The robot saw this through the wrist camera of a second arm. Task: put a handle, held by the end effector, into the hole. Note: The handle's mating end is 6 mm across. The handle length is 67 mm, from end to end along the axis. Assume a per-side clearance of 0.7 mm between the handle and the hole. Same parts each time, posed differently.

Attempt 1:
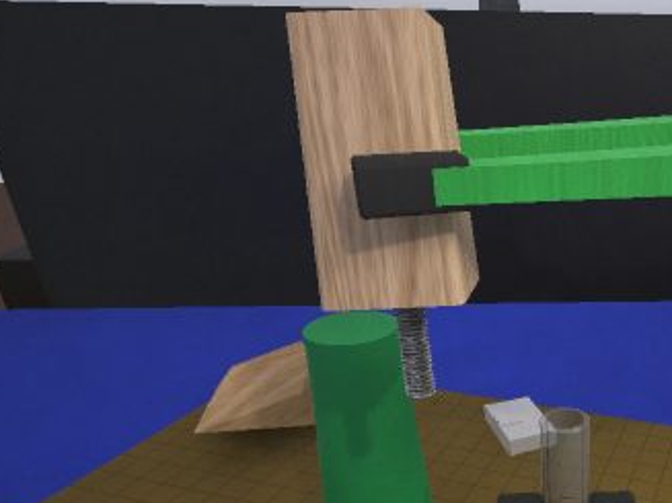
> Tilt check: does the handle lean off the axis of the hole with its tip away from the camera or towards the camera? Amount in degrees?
Towards, 7 degrees

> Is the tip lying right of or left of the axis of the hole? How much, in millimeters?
Left, 28.0 mm

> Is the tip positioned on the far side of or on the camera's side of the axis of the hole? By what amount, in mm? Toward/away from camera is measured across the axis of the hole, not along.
Far side, 10.6 mm

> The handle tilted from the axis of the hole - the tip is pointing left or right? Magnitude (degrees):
Right, 1 degree

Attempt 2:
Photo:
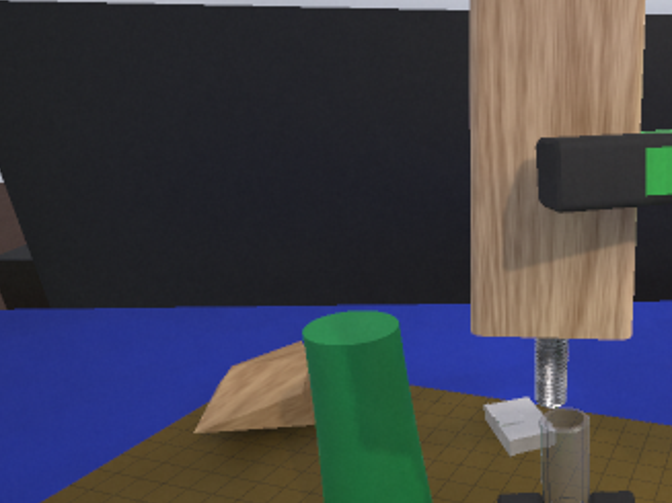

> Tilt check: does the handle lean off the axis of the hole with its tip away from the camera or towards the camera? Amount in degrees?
Away, 7 degrees

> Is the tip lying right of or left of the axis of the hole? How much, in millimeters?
Left, 2.6 mm

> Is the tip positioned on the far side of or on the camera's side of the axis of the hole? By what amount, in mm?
Camera's side, 3.0 mm

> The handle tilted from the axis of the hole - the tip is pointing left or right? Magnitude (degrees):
Left, 2 degrees

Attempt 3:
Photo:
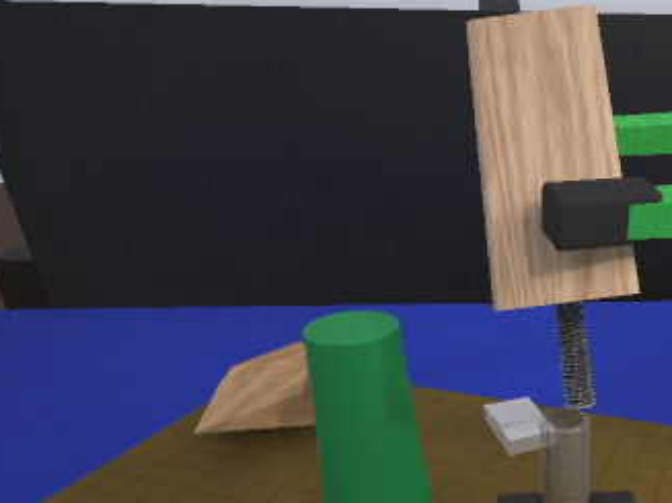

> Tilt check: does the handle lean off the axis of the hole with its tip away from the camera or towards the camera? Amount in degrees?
Towards, 17 degrees

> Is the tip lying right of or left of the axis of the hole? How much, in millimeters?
Right, 3.1 mm

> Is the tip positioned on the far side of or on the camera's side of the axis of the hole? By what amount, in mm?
Camera's side, 0.6 mm

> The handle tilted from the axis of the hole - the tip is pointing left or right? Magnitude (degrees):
Right, 7 degrees

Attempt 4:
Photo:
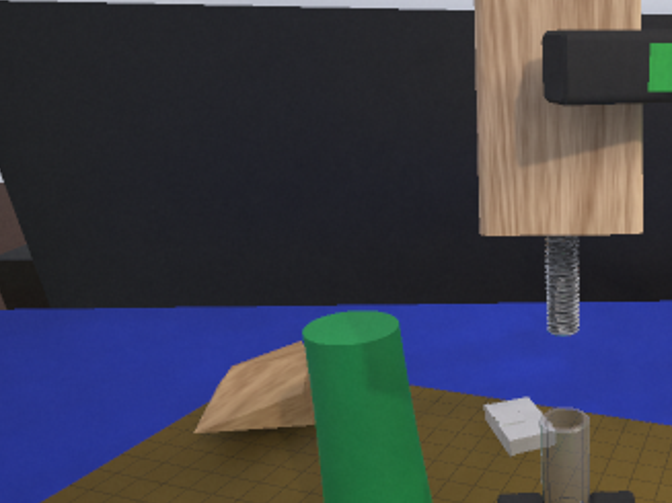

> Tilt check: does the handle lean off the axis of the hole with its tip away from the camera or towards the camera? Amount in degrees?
0 degrees

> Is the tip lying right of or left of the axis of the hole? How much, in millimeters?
0.0 mm

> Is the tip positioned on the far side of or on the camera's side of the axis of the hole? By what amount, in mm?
0.0 mm

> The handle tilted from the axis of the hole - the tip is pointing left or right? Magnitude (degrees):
0 degrees

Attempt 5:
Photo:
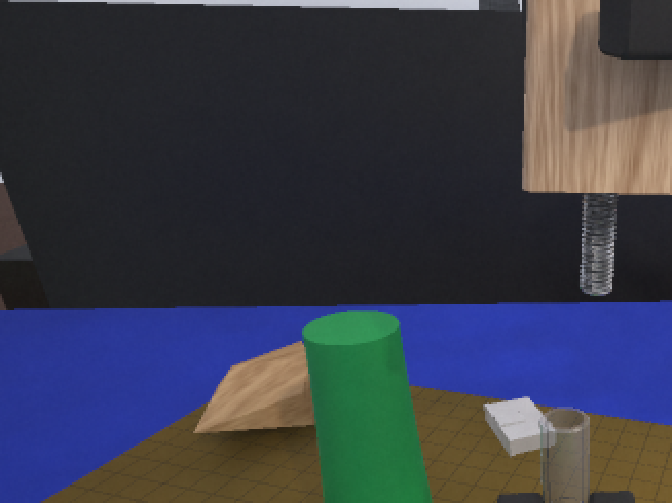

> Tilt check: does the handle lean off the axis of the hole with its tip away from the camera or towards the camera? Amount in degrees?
Away, 4 degrees

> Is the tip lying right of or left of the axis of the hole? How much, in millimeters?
Right, 6.0 mm

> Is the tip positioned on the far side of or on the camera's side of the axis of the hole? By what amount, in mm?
Far side, 2.8 mm

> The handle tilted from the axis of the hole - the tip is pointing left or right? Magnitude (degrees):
Left, 2 degrees

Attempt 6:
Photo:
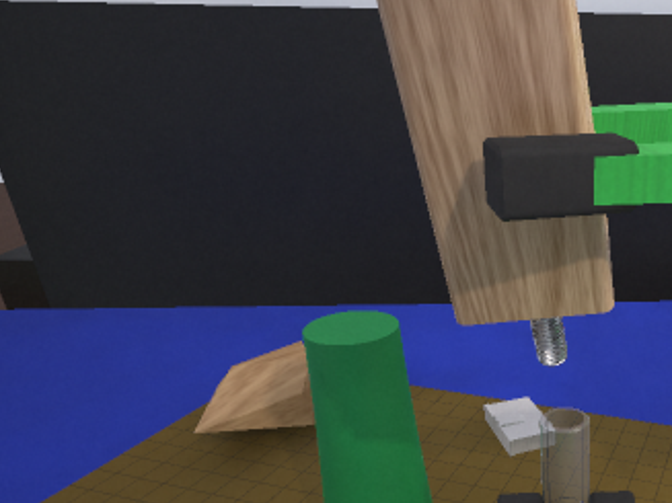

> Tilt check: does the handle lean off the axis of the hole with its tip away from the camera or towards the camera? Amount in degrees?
Away, 20 degrees

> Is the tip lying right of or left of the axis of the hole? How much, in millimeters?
Left, 2.1 mm

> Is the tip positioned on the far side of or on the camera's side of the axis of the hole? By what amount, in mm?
Far side, 3.3 mm

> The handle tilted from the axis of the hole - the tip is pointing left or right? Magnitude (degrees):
Right, 7 degrees

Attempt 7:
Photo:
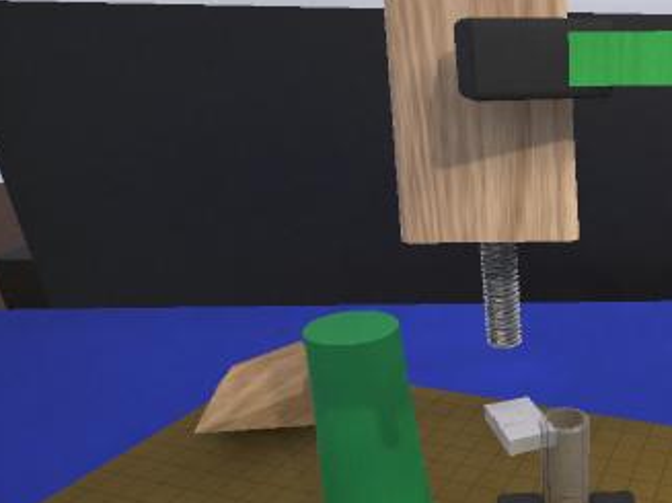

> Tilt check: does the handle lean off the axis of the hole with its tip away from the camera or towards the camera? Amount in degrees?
0 degrees

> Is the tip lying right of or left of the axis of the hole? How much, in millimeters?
Left, 10.5 mm

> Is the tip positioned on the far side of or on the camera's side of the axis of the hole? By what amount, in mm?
Camera's side, 7.2 mm

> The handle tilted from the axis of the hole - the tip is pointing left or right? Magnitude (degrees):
0 degrees

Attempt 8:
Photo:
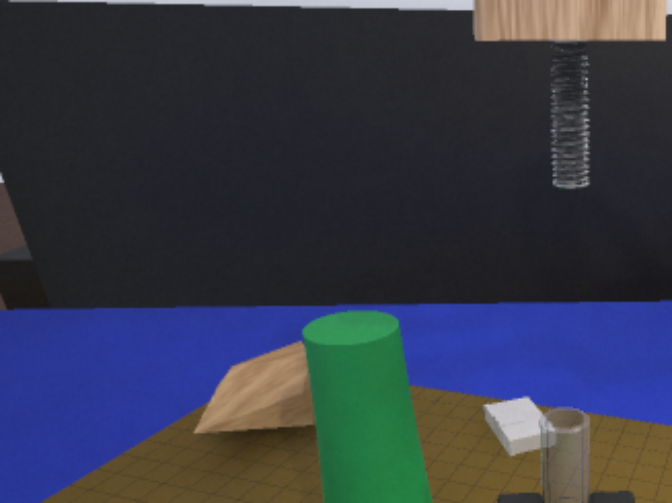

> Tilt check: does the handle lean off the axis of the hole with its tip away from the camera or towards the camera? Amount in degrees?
Away, 1 degree

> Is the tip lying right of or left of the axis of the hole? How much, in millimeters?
Right, 1.6 mm

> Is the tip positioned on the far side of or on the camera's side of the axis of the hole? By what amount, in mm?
Camera's side, 2.9 mm

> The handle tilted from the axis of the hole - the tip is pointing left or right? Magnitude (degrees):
0 degrees
